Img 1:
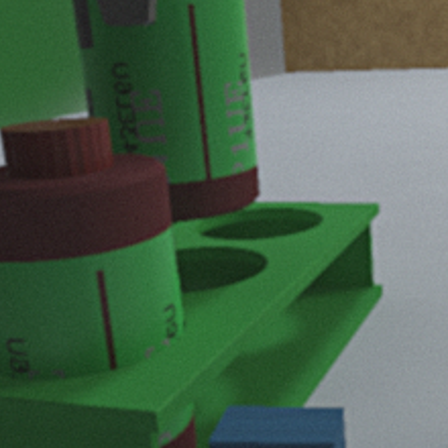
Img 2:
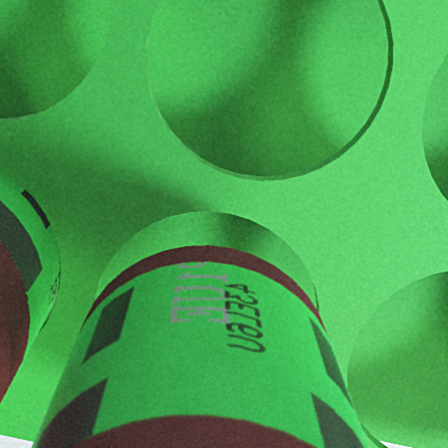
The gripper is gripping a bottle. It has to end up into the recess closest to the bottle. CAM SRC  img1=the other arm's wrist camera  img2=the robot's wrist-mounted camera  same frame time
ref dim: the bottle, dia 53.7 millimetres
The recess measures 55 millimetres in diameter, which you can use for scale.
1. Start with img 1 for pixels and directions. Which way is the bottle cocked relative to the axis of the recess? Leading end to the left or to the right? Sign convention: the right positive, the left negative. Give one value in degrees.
0
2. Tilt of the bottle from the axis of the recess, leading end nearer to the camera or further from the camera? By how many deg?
0°
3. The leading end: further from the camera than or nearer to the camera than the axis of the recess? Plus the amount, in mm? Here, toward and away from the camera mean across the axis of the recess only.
Nearer, 0.4 mm
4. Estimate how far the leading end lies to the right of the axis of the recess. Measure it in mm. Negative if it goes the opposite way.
-0.2
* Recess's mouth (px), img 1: x=190, y=268
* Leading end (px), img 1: x=182, y=205
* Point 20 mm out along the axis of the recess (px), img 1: x=184, y=212
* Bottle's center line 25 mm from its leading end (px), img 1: x=174, y=132
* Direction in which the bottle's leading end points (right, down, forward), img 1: [0.06, 0.96, 0.28]
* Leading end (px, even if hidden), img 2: x=203, y=362
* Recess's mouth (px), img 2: x=205, y=320
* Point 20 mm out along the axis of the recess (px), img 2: x=205, y=356
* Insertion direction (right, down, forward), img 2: [0.04, -0.25, 0.97]
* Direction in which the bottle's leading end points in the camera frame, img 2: [0.04, -0.24, 0.97]
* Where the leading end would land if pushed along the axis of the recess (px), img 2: x=203, y=320
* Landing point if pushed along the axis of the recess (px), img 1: x=189, y=268
